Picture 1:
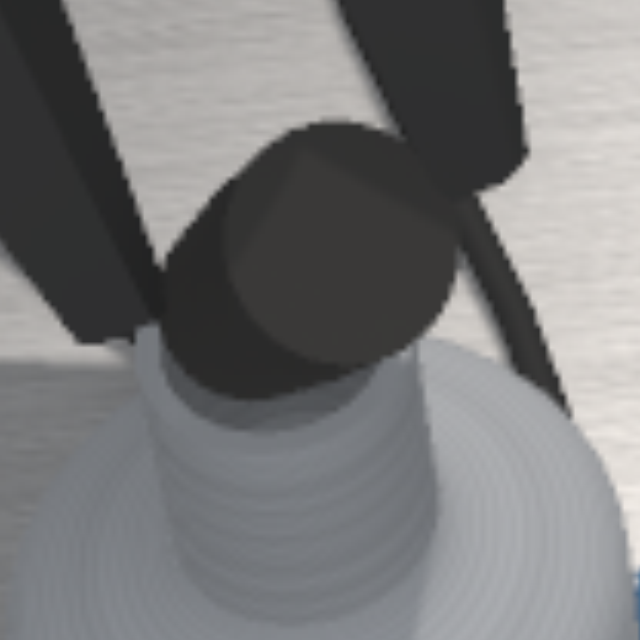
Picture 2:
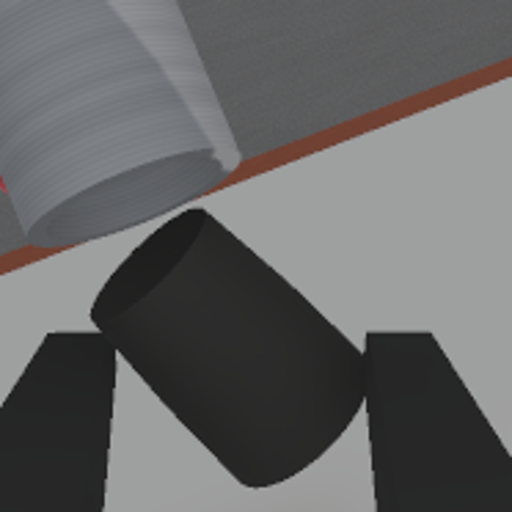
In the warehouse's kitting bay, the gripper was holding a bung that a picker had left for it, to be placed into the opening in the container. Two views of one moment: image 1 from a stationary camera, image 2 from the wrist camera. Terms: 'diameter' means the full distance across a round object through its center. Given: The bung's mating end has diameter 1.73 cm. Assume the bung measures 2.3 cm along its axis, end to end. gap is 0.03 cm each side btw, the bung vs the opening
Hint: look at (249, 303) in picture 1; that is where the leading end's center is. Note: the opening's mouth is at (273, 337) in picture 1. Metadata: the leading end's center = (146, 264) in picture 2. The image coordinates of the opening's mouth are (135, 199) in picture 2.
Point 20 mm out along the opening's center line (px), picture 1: (245, 182)
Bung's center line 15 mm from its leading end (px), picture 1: (309, 263)
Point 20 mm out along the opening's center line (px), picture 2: (214, 394)
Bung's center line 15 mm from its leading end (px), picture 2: (249, 366)
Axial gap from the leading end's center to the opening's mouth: 6.0 mm
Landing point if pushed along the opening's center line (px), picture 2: (123, 207)
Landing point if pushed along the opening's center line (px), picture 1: (258, 349)
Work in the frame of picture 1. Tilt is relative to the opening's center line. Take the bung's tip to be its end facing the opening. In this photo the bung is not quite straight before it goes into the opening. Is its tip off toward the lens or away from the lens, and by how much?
Away from the lens, 28°
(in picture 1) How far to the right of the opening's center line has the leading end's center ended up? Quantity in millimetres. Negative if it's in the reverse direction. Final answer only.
-1.4
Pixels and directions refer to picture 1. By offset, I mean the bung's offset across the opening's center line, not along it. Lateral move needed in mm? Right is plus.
1.4 mm
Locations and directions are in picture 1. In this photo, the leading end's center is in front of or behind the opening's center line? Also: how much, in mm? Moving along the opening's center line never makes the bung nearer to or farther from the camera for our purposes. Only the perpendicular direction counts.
0.8 mm in front
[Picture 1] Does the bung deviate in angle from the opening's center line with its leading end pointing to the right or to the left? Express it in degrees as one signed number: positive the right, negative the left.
-19
